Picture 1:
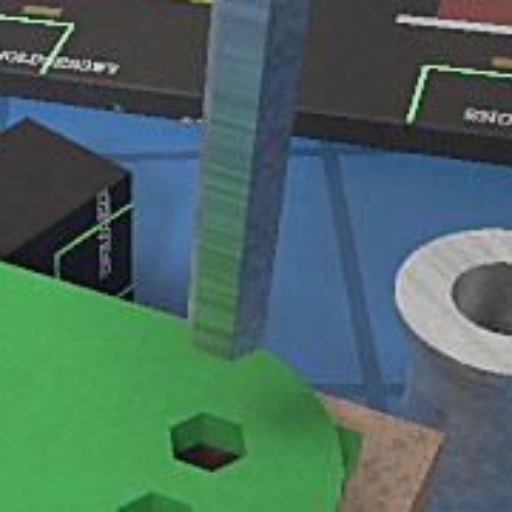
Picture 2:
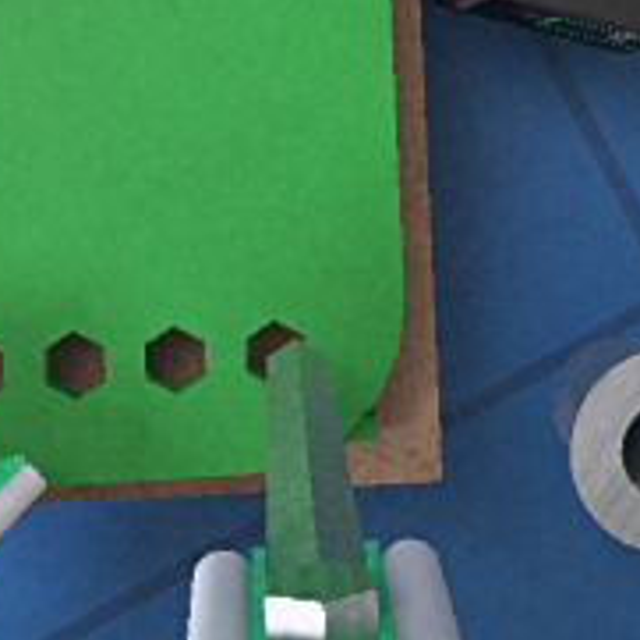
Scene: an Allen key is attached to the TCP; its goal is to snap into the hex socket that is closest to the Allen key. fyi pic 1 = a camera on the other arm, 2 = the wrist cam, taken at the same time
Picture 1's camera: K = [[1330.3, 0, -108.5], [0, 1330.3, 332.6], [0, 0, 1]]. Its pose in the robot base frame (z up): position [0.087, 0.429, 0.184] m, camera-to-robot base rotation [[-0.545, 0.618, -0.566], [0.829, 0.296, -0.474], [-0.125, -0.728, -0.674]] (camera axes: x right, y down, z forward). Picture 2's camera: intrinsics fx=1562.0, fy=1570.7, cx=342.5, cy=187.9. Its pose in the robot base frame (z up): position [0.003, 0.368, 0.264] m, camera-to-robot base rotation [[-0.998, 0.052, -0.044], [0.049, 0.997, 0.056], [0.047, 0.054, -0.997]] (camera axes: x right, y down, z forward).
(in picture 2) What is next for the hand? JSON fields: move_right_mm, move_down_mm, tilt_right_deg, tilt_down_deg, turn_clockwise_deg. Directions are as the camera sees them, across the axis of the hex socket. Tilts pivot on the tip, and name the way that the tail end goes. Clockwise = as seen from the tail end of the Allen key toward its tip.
{"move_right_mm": -2.3, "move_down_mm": 0.0, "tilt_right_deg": 0, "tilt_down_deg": -2, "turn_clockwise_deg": 0}
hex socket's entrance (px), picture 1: (207, 441)
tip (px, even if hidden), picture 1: (223, 337)
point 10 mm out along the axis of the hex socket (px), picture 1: (211, 368)
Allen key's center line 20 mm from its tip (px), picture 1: (242, 163)
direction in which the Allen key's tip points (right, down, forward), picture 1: [0.10, 0.72, 0.69]
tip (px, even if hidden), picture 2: (297, 372)
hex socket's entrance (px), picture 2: (275, 354)
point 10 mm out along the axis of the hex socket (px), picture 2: (276, 368)
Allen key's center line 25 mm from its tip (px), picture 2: (303, 428)
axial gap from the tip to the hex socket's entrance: 12.0 mm
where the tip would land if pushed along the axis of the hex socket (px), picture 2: (296, 354)
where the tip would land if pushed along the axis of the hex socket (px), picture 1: (218, 426)
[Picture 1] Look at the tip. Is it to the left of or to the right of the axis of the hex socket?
right
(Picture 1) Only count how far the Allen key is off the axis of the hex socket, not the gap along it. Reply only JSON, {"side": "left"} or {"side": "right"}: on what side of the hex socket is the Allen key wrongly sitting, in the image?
{"side": "right"}
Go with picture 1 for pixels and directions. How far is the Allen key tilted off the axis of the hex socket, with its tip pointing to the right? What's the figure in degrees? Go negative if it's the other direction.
-2
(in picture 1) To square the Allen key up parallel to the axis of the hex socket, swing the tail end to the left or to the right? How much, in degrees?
2° left
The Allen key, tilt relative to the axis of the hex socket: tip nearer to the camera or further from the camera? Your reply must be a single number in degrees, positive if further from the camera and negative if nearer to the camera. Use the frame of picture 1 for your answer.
1
